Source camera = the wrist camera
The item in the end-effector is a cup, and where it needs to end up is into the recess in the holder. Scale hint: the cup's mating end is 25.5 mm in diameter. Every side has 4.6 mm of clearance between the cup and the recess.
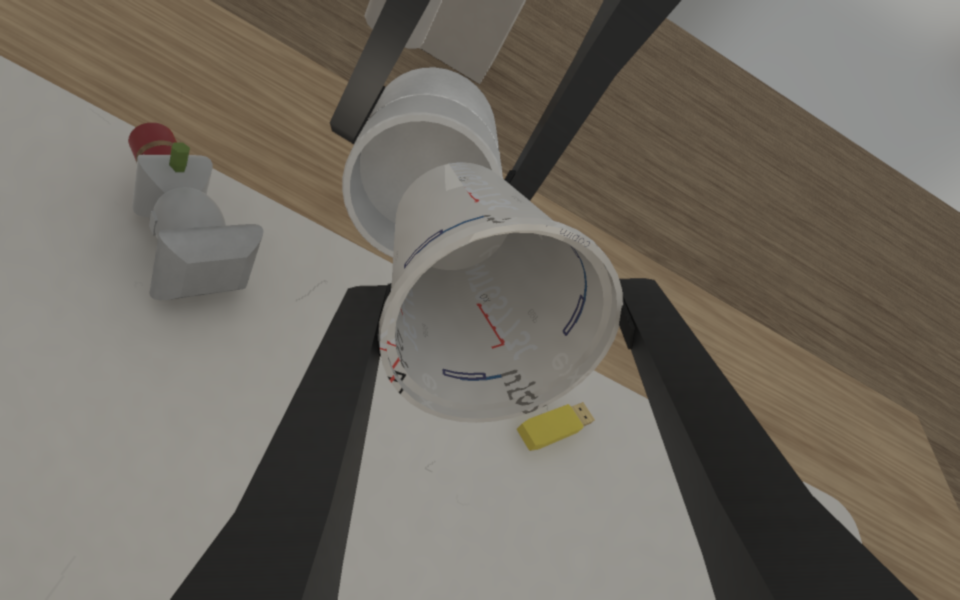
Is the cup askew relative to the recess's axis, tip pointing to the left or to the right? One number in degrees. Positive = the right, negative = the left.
-13

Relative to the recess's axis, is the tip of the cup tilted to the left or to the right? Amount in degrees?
13 deg left

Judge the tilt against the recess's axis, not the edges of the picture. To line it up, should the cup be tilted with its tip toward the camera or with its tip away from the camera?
Tilt it 3° with its tip away from the camera.

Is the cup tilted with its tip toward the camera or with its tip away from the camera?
It's tilted 3° with its tip toward the camera.

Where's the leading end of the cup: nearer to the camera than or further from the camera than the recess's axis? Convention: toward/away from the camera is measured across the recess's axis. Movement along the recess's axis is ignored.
nearer

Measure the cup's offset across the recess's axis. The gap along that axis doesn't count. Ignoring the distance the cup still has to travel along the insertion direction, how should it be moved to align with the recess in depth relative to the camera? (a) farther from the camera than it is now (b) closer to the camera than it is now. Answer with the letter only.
a

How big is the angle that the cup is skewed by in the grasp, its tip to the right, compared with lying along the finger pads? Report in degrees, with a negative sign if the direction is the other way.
-12

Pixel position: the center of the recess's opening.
(423, 194)

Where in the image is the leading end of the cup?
(456, 220)

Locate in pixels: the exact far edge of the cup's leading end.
(449, 271)

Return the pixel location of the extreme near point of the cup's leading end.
(464, 162)

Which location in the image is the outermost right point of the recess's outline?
(495, 202)

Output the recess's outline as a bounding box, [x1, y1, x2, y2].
[350, 121, 496, 258]

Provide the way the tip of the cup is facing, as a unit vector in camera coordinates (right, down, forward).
[-0.23, -0.58, 0.78]

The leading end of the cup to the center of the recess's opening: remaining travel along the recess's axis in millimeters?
20 mm
